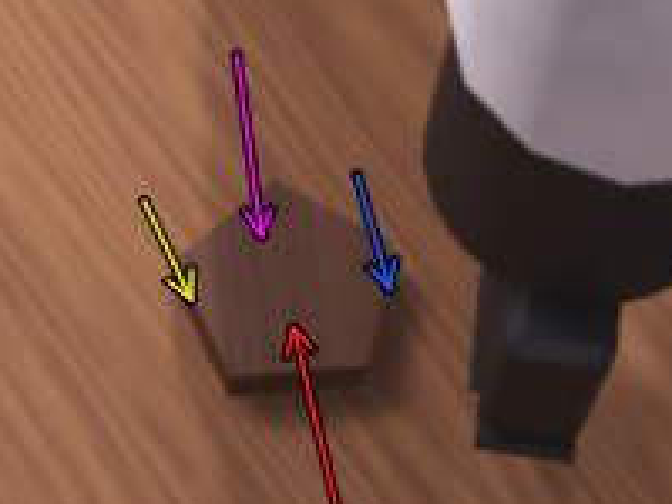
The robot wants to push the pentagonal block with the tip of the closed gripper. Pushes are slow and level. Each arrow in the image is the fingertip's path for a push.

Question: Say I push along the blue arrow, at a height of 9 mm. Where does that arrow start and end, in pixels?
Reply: From [356, 173] to [389, 288]

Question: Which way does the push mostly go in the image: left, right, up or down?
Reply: down

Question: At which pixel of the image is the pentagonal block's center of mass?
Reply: [285, 295]

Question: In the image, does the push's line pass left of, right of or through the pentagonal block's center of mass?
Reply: Right of it

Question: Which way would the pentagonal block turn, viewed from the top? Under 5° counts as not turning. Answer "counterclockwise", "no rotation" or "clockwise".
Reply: clockwise
